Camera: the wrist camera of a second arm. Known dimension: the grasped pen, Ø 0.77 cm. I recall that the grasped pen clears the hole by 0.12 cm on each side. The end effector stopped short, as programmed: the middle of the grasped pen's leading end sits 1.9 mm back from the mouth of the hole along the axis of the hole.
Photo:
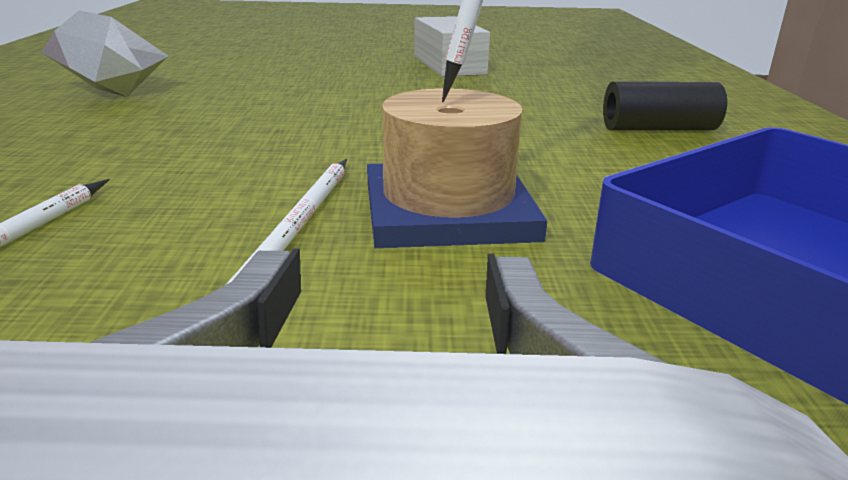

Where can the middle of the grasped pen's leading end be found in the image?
[442, 102]

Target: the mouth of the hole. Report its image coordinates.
[450, 109]

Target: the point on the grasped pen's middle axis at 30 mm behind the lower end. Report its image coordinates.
[464, 27]

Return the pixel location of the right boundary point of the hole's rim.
[463, 109]

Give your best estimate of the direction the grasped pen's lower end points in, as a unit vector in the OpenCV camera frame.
[-0.28, 0.90, 0.35]

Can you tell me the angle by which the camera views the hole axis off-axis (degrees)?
74°

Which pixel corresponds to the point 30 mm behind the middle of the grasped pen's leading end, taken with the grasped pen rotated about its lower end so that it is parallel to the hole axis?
[445, 24]

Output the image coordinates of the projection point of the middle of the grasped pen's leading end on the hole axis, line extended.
[450, 104]

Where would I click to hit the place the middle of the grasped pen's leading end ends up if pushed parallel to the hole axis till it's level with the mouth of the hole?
[442, 107]

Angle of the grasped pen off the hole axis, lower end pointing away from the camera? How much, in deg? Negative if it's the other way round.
-6

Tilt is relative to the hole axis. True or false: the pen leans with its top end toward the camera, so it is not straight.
False

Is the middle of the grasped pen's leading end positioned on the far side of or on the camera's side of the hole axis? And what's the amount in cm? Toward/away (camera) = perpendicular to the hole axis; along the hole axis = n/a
far side, 0.33 cm

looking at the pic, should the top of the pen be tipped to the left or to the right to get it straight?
left
